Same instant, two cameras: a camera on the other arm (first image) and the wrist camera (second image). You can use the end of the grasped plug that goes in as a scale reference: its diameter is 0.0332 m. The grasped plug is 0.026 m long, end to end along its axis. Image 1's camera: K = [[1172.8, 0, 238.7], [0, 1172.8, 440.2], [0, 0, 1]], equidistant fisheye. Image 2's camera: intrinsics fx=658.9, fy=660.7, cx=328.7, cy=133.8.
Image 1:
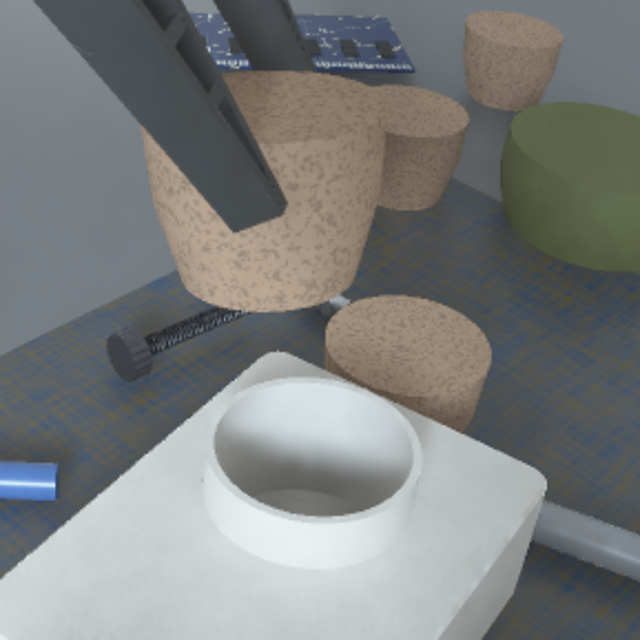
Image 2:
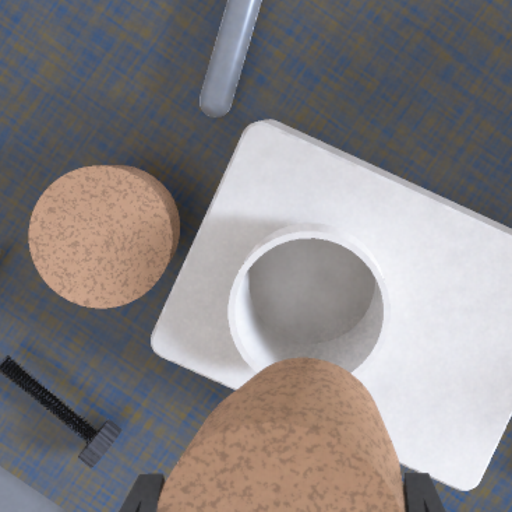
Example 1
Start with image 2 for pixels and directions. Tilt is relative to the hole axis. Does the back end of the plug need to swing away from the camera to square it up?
No

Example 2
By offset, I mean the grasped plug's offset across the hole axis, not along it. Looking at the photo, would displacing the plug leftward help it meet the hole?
Yes

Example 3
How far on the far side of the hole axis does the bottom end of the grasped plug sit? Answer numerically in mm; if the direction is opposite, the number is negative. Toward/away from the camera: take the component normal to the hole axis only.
+9.9

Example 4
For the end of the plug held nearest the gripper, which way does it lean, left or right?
left

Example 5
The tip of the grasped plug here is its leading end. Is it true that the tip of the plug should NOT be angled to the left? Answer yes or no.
no
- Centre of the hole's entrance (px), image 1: [314, 445]
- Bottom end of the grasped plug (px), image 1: [268, 271]
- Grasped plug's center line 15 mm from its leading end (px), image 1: [265, 179]
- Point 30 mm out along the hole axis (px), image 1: [331, 298]
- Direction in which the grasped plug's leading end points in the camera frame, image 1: [0.04, 0.83, 0.55]
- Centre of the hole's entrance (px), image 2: [309, 312]
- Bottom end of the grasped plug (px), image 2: [307, 427]
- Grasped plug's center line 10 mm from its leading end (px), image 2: [298, 463]
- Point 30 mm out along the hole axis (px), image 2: [305, 364]
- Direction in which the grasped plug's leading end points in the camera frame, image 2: [0.11, -0.15, 0.98]
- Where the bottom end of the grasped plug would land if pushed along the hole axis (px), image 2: [311, 355]
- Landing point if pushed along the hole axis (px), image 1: [255, 438]
